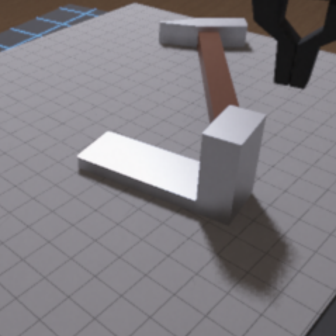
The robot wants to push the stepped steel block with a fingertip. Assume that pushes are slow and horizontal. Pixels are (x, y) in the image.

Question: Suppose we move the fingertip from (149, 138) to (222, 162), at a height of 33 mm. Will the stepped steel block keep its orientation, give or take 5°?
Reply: Yes.
